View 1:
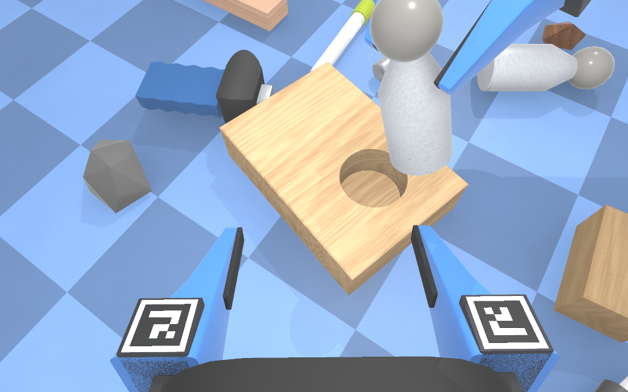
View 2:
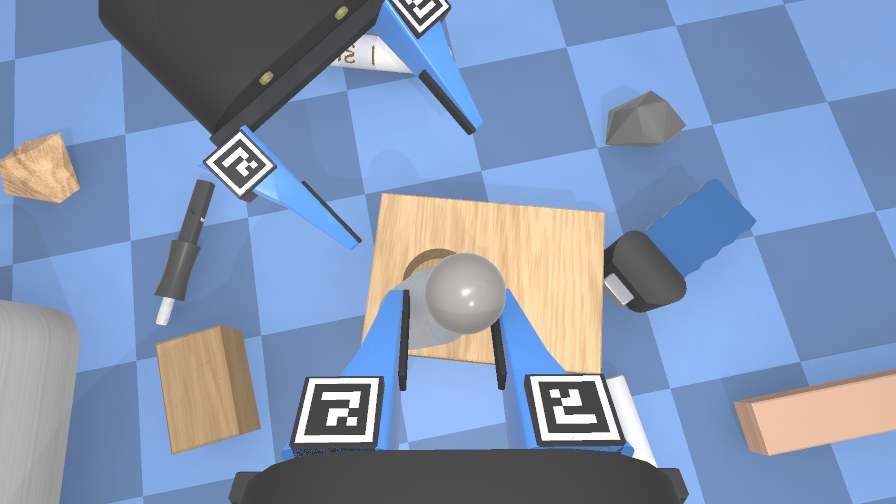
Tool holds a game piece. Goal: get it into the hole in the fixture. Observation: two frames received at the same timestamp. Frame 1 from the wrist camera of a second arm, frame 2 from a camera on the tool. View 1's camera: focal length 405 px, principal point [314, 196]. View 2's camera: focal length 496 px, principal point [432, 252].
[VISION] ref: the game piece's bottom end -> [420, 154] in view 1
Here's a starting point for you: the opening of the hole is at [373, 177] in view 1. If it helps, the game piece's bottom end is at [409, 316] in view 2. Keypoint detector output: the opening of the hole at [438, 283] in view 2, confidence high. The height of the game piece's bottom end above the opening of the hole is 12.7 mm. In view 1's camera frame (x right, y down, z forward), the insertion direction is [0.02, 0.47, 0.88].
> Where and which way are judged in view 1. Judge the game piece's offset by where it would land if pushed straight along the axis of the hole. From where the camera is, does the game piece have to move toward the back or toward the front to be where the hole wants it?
front
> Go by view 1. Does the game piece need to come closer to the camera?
Yes.
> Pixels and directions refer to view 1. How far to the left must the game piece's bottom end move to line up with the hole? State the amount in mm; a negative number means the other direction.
+15.8
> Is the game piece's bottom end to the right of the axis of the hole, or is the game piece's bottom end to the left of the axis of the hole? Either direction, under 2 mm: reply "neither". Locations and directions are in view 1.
right
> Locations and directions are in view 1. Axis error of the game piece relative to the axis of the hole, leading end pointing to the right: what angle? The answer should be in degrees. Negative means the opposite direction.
+19
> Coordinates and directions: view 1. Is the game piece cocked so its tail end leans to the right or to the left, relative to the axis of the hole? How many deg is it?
19° left
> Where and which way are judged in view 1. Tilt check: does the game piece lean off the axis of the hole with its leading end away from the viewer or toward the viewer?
toward
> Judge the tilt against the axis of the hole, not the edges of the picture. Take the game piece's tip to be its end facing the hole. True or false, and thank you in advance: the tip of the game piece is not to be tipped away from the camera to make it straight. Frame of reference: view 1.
False
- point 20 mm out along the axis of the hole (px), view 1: [379, 150]
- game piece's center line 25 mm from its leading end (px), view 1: [414, 104]
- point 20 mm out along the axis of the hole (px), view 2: [437, 273]
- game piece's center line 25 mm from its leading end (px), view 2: [430, 307]
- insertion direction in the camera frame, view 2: [0.04, 0.24, 0.97]
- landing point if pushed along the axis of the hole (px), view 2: [412, 320]
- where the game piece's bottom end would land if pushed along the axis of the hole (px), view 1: [414, 170]
